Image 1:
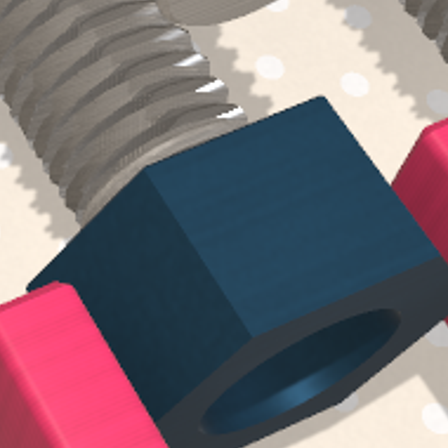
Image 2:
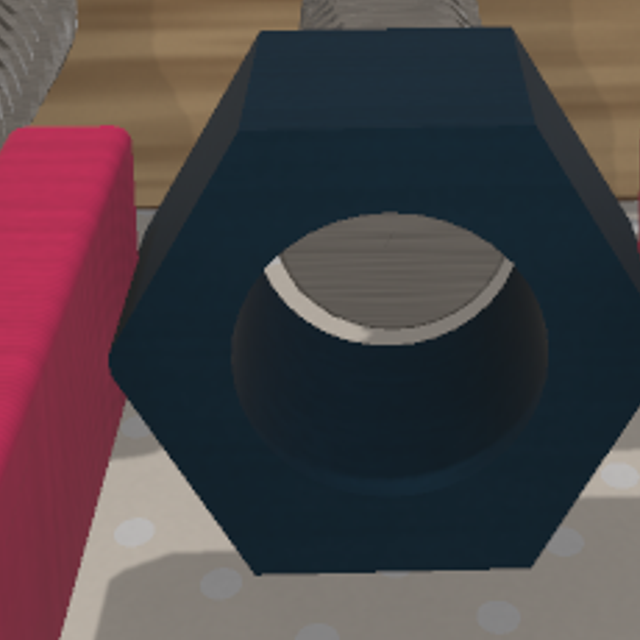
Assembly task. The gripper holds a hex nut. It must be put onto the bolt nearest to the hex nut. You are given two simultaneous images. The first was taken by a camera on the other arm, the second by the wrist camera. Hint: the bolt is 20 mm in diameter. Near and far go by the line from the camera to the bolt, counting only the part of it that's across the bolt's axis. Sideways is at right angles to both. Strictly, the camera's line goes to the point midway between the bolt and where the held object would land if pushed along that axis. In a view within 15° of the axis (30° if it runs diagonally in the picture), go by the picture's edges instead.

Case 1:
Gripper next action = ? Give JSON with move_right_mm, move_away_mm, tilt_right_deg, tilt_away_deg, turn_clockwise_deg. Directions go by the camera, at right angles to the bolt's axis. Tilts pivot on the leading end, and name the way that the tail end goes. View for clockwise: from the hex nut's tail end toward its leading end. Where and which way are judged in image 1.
{"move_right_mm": -0.5, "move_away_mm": 1.9, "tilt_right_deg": 0, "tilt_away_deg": 0, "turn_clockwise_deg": 0}
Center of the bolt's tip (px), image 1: (174, 190)
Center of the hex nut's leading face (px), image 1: (196, 214)
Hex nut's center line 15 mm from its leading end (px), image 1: (287, 353)
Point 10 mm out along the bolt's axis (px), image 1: (232, 279)
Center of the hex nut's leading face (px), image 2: (388, 225)
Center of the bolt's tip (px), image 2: (393, 224)
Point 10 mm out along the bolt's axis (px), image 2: (394, 293)
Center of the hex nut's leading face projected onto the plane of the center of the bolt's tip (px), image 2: (388, 201)
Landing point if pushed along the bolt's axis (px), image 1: (175, 182)
